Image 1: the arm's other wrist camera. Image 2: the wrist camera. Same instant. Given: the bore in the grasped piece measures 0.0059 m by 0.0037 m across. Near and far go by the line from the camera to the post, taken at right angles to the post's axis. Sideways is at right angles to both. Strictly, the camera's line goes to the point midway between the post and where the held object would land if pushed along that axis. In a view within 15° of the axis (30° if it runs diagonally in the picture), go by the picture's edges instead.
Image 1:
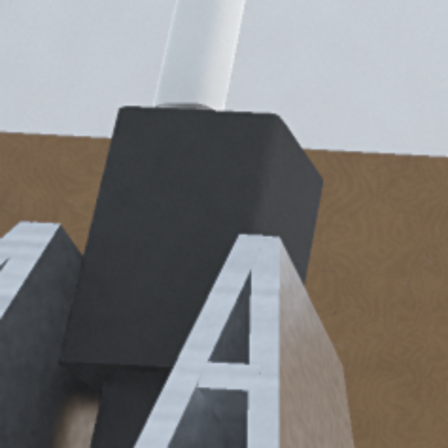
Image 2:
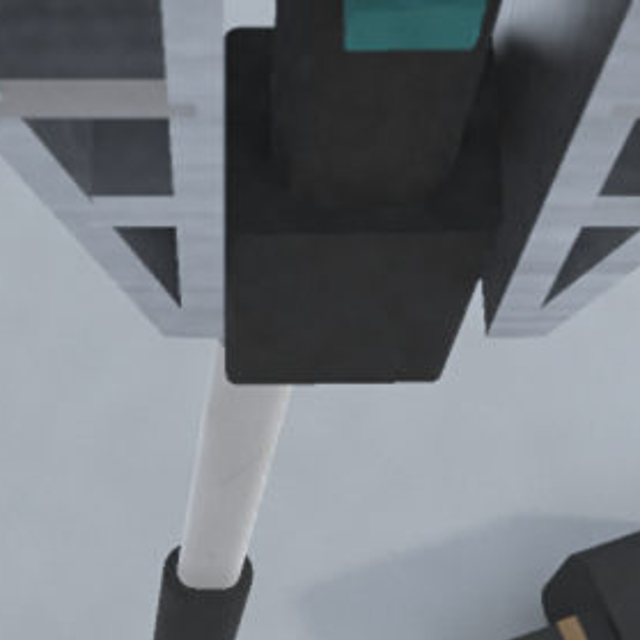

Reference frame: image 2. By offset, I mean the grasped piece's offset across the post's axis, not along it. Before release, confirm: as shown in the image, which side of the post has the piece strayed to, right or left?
Right

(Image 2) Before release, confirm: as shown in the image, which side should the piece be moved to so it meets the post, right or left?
Left

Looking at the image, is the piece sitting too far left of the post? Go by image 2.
No

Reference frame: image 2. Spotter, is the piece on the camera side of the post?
No

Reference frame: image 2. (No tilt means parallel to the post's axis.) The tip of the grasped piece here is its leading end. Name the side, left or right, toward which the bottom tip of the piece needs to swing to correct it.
left

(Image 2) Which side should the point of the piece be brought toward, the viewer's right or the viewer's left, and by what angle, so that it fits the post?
The viewer's left, 3°

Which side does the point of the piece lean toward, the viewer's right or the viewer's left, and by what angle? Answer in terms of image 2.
The viewer's right, 3°

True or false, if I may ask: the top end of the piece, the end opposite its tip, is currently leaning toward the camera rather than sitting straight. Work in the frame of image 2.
True
